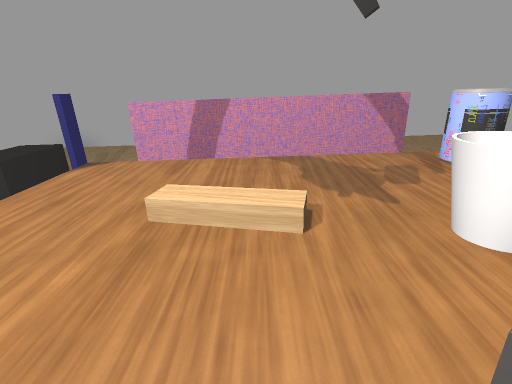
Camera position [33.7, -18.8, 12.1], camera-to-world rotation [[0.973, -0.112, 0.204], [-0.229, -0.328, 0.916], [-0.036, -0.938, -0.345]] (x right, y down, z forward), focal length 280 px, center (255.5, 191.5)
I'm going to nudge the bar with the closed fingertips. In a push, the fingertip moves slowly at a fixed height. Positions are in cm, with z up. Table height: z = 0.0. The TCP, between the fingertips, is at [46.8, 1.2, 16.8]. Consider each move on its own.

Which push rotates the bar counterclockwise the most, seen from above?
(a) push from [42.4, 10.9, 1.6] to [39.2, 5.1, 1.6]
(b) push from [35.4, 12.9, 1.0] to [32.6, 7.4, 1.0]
(b)

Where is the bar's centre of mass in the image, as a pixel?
[227, 205]

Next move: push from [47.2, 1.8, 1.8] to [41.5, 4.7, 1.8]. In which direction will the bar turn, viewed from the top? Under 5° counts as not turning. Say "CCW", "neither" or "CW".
neither

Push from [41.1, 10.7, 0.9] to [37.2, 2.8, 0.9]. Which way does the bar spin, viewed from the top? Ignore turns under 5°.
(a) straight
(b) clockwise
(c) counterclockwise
b

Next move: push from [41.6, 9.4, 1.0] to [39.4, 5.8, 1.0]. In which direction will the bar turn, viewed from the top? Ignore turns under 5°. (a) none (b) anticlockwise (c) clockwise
c

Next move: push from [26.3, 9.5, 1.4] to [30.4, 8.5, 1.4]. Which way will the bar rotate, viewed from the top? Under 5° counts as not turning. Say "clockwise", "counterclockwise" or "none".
none

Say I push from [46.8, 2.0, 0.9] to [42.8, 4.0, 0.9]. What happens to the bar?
It slides along with almost no turn.

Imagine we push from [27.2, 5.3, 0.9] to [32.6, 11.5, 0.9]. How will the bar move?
It slides, and turns clockwise by about 25° (seen from above).

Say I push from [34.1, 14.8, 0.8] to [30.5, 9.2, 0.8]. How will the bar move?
It slides, and turns counterclockwise by about 20° (seen from above).

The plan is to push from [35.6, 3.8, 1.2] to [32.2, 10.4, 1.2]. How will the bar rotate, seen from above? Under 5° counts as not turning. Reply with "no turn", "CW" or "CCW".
CW

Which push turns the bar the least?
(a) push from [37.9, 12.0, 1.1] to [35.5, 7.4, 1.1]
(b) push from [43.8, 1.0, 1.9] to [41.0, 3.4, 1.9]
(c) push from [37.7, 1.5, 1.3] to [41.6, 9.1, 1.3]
(b)
